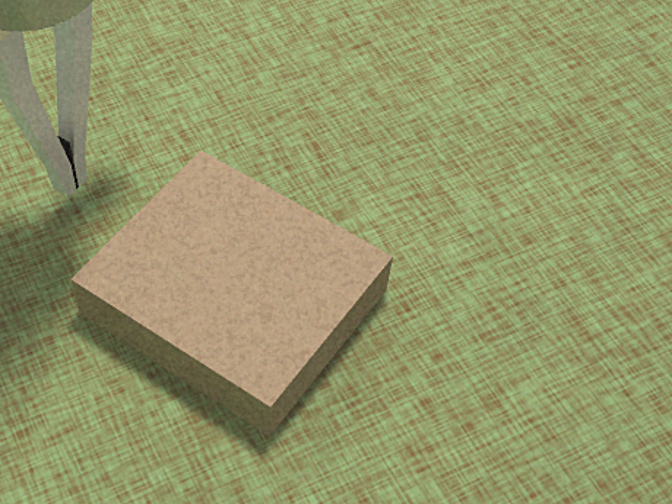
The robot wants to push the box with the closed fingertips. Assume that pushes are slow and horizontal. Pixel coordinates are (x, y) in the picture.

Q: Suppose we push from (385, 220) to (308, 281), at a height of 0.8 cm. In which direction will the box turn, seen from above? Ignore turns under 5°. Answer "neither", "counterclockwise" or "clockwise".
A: clockwise
